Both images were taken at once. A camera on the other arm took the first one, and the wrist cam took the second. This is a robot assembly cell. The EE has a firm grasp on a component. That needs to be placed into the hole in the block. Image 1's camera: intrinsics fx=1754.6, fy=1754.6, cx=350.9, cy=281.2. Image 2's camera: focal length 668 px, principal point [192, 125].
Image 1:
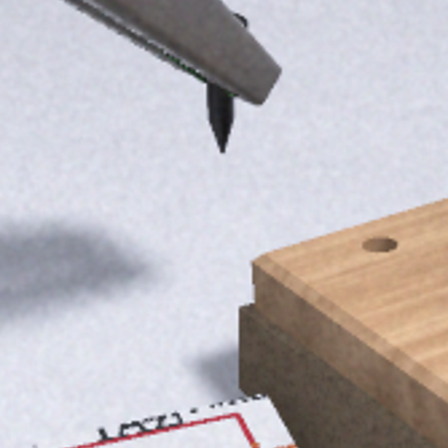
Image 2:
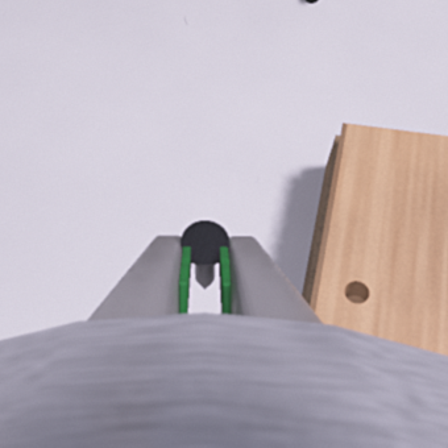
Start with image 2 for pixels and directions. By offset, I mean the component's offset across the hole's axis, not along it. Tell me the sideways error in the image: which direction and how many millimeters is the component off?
Left, 38.3 mm
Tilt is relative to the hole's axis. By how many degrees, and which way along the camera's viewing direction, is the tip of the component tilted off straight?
3° away from the camera
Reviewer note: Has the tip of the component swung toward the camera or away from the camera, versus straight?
The tip has swung 3° away from the camera.
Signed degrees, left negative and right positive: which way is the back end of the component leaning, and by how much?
+7°
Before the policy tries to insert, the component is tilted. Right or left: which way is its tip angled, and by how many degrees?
Left, 7 degrees
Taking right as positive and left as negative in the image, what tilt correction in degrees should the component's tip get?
7°
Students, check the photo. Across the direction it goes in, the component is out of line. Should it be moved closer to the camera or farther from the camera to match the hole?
Farther
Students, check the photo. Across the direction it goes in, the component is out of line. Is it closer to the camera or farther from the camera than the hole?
Closer
